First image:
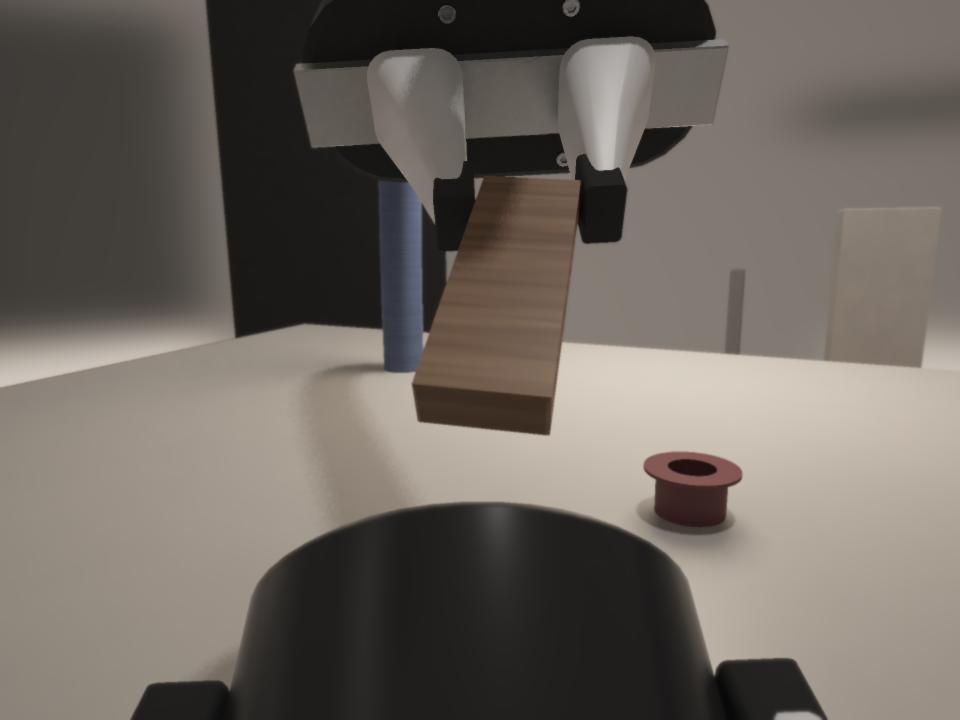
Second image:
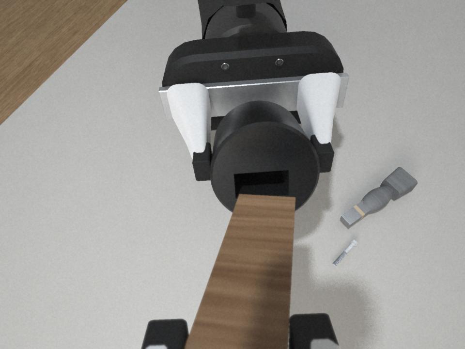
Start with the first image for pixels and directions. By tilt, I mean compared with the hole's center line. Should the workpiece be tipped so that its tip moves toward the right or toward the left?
Its tip should move toward the right.

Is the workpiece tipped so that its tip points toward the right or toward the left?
Its tip points toward the left.

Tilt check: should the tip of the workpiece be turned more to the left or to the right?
right

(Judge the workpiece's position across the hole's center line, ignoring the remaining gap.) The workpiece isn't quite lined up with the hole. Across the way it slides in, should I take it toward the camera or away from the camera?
away

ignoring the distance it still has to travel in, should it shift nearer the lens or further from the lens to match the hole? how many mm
further from the lens, 7.5 mm
